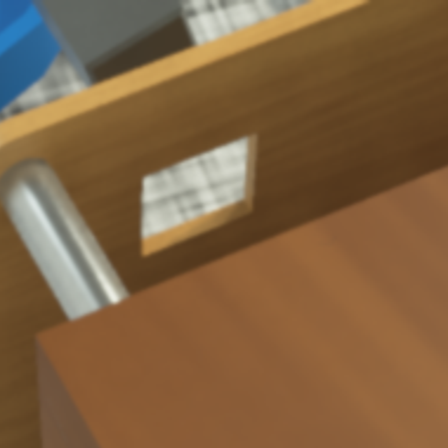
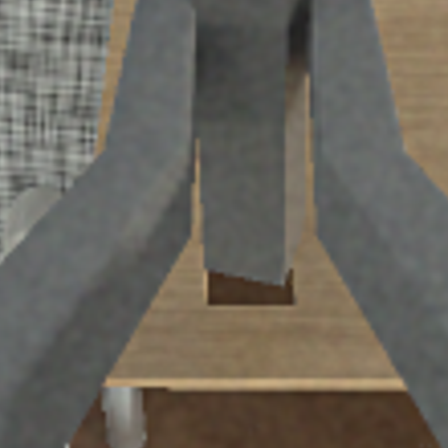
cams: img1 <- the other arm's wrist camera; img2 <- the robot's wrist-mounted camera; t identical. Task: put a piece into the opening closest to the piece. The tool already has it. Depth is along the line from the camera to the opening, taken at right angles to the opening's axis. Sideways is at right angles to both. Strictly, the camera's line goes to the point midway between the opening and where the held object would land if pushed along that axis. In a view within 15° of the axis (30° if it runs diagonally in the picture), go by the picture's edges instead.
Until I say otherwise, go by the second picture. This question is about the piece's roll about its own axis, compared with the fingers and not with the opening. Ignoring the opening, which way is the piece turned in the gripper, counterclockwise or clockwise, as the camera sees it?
It's turned clockwise in the gripper.
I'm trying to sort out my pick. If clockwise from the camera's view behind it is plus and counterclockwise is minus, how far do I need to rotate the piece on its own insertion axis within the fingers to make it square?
-16°
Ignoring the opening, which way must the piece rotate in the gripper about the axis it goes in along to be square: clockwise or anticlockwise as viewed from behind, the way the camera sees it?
anticlockwise
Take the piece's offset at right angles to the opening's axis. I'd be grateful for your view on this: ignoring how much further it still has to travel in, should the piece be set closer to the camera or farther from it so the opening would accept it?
farther
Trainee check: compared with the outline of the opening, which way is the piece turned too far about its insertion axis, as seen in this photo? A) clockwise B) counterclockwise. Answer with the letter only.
A
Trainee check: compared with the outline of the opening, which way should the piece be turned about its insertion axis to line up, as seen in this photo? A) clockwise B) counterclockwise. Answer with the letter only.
B
